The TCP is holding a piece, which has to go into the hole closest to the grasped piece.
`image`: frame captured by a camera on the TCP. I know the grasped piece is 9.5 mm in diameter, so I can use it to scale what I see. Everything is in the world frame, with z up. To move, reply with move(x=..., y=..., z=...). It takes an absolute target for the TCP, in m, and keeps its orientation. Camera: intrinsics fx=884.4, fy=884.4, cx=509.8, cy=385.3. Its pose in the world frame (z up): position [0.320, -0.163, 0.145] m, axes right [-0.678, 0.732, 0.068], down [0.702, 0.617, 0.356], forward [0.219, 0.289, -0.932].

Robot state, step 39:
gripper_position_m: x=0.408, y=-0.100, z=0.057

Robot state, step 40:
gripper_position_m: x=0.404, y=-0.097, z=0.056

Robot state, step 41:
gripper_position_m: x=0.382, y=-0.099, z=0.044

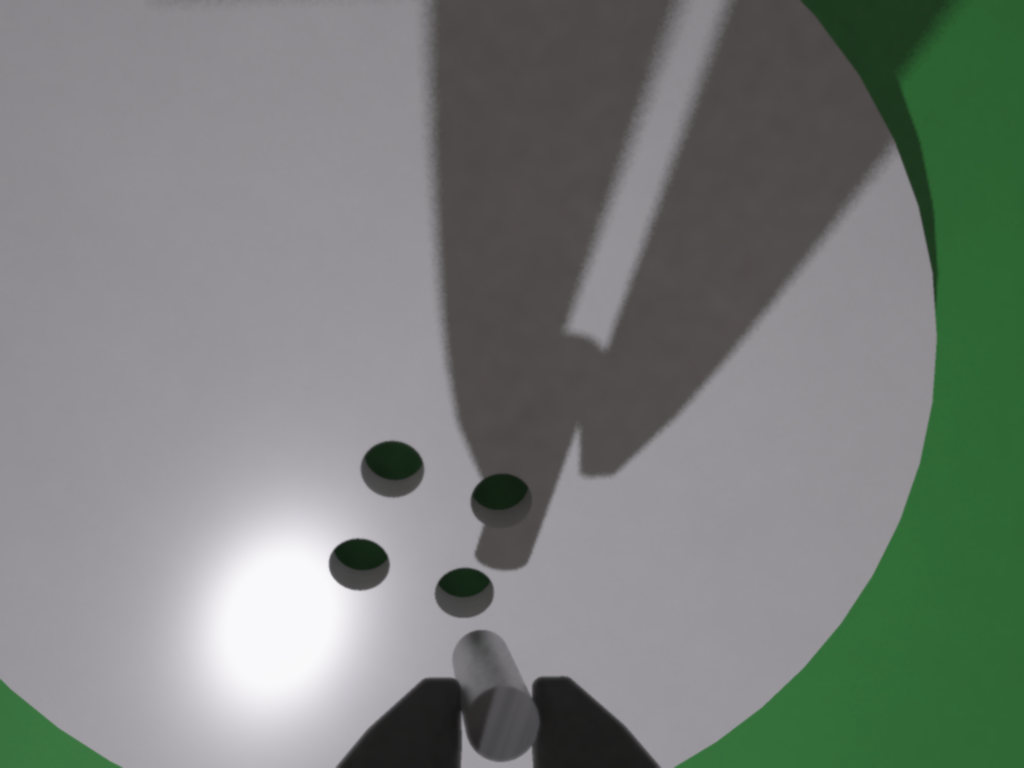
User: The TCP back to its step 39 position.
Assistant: move(x=0.408, y=-0.100, z=0.057)
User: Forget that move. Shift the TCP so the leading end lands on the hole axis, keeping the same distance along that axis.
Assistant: move(x=0.381, y=-0.103, z=0.044)
